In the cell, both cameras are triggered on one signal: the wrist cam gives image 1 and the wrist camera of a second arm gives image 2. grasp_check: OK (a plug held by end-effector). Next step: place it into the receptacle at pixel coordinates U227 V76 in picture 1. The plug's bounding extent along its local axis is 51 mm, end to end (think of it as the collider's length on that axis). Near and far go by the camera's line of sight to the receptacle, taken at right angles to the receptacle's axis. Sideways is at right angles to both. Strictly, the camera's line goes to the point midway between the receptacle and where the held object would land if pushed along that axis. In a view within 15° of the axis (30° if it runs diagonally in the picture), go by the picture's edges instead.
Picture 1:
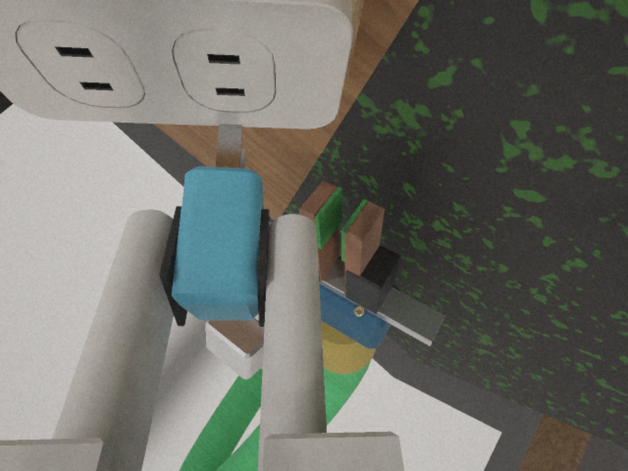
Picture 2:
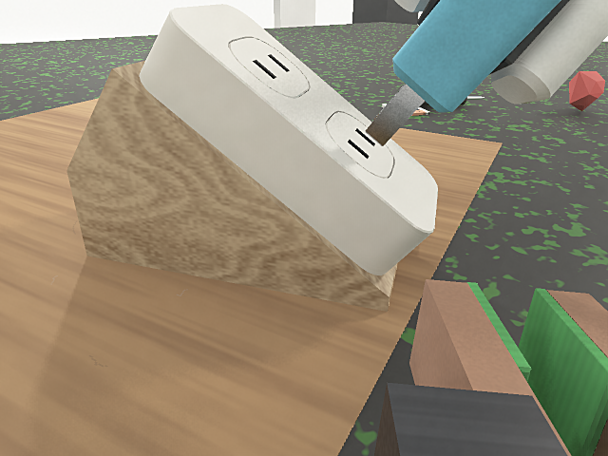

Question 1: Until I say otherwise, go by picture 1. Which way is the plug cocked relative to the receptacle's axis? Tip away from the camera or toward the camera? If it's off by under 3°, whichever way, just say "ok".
ok

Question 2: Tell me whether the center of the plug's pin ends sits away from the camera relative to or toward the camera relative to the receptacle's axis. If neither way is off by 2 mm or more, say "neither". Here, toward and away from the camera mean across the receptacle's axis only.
Away

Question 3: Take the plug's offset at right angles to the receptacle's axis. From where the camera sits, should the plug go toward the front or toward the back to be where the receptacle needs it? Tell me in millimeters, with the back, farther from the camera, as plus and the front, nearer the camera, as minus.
-13.8 mm

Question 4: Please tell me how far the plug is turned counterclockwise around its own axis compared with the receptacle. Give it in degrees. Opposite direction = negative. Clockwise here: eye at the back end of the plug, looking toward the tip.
-2

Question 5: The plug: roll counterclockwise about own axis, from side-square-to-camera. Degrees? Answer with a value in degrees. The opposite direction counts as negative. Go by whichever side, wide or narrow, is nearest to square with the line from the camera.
7

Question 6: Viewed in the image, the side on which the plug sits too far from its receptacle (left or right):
Right

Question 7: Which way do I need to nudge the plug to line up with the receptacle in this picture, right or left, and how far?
Left, 2.9 mm

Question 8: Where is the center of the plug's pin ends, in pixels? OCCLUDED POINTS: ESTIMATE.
[233, 137]

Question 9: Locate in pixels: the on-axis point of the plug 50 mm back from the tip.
[220, 309]

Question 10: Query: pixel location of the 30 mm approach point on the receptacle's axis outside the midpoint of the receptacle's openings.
[219, 176]

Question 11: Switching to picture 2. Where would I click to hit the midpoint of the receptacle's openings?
[362, 143]

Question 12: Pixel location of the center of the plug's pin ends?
[377, 132]

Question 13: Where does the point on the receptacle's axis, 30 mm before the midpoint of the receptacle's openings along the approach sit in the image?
[430, 65]

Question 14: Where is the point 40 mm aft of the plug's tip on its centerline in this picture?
[490, 5]

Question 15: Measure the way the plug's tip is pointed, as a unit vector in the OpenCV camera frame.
[-0.57, 0.63, 0.52]

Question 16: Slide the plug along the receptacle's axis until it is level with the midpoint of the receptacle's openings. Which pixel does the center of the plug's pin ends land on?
[354, 158]

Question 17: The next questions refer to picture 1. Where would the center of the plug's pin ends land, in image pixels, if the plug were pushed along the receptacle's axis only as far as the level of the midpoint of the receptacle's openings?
[235, 108]
